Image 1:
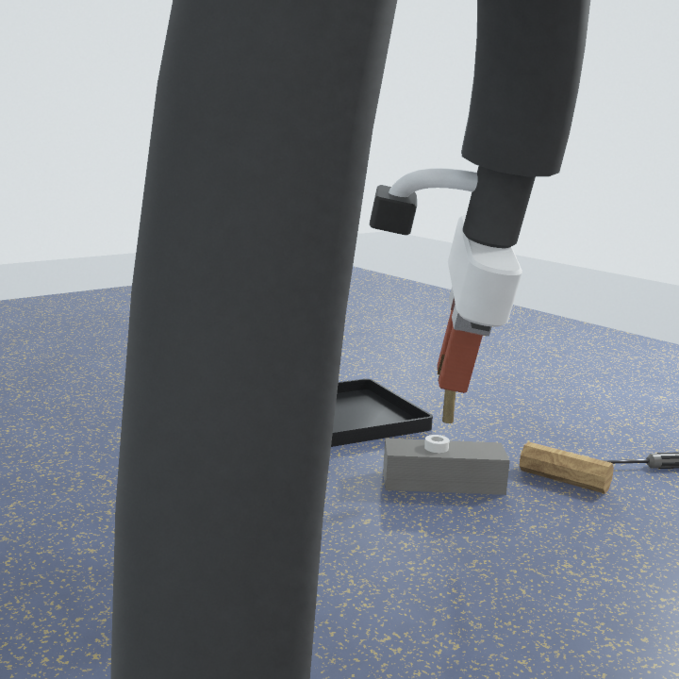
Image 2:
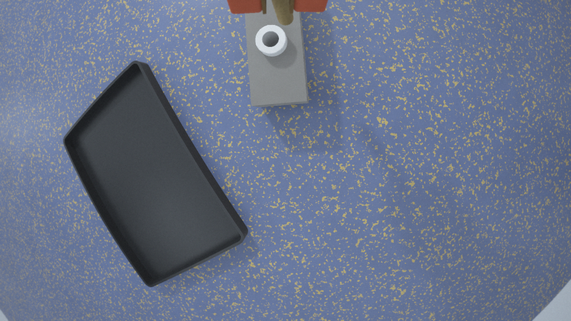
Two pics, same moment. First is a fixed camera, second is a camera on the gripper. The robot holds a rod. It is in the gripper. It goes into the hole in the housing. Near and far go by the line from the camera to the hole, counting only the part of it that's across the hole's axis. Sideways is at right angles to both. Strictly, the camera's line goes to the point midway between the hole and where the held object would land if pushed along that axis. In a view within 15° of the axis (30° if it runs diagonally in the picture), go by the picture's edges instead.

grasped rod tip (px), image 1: (447, 421)
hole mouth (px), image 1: (437, 439)
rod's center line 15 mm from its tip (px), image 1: (449, 403)
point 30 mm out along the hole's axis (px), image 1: (439, 404)
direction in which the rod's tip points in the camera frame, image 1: [-0.04, 0.95, 0.31]
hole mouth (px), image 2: (270, 39)
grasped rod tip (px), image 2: (285, 18)
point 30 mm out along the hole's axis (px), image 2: (260, 24)
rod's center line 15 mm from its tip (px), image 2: (283, 8)
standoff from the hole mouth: 20.5 mm
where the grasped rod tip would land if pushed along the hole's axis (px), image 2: (289, 28)
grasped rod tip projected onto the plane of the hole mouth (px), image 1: (445, 445)

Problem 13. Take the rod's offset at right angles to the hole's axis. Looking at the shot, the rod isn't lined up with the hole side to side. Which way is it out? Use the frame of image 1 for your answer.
Right

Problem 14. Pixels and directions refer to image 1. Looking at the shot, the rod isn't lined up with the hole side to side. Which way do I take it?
Left

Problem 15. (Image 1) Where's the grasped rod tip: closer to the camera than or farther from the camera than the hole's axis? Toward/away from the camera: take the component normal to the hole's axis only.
closer

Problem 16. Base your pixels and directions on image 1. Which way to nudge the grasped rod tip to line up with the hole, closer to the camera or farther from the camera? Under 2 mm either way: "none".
farther
